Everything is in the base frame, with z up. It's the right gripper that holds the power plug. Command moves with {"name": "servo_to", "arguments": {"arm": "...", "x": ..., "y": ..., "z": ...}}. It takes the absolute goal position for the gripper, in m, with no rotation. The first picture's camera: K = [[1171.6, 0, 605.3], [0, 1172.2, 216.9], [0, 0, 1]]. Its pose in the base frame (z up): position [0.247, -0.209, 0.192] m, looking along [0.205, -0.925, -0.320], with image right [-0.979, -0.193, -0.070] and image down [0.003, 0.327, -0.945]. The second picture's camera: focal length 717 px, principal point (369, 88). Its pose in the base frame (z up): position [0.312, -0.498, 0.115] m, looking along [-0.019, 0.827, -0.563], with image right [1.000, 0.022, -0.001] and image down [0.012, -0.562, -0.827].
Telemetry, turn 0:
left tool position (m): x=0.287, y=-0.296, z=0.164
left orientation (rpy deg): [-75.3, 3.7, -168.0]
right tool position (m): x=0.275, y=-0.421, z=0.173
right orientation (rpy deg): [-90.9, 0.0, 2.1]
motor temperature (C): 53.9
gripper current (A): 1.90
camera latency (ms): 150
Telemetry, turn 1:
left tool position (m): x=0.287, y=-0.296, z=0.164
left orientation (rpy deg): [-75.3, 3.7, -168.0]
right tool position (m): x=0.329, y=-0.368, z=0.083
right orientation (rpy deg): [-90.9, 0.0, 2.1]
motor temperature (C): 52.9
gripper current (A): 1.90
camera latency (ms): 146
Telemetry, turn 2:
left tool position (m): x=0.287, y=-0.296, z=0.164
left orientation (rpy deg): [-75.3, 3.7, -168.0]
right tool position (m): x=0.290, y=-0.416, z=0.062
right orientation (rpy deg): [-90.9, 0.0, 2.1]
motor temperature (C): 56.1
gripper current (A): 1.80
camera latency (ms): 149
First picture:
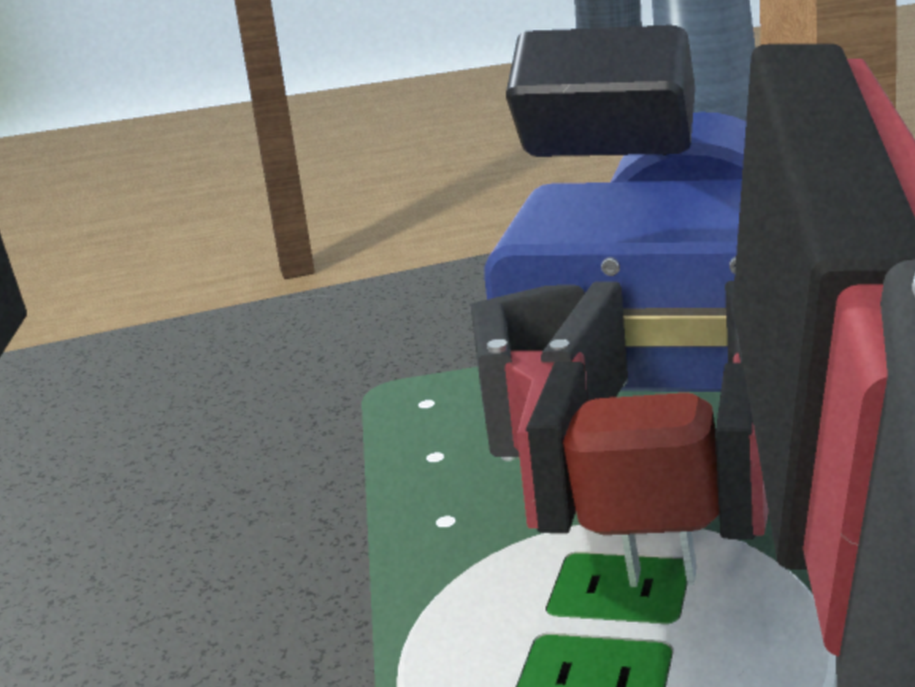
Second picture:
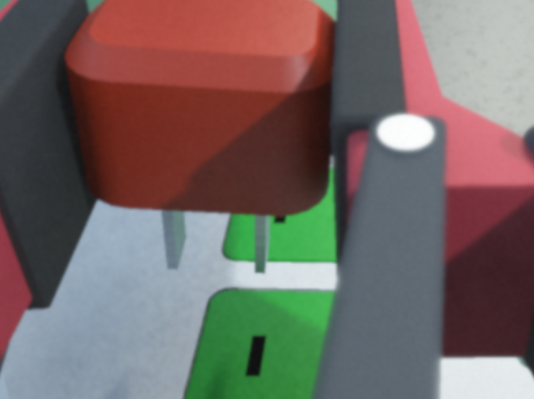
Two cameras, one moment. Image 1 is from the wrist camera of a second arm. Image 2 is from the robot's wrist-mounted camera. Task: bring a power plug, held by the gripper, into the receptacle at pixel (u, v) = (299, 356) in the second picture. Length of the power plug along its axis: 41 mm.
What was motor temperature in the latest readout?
56.1 C
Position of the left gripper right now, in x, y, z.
x=0.287, y=-0.296, z=0.164
